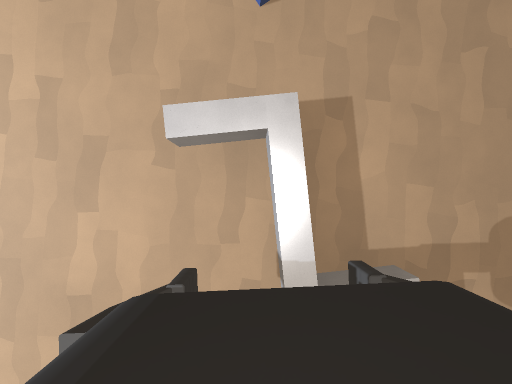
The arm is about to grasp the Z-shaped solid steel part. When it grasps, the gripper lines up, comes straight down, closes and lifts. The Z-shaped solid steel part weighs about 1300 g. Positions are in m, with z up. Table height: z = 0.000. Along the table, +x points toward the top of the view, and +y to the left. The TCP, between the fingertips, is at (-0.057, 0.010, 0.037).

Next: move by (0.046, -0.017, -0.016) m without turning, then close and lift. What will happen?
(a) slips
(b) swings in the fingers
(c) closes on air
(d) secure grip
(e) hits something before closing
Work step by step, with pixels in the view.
Open fingertips: (228, 206) and (362, 200)
Their height above the table: 0.021 m
Way in: clear.
The fingers overlap it by 0.006 m from their tips.
Width at the pads: 0.022 m
Once gripped, the pads press on it head-on.
Weight: about 1300 g
Center of mass: (289, 207), 0.003 m horizontally from the middle of where it's gripped
The pads can hold that.
Answer: d

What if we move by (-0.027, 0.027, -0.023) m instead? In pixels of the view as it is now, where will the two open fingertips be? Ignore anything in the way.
(167, 307) and (296, 301)

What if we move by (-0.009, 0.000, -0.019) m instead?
(204, 284) and (336, 278)
